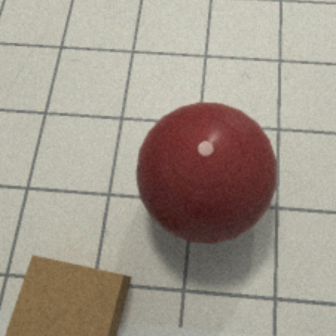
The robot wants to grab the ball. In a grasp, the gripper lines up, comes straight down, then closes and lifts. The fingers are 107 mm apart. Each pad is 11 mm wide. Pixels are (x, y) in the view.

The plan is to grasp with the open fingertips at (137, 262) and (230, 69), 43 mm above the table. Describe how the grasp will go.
It's held firmly, and lifts cleanly.
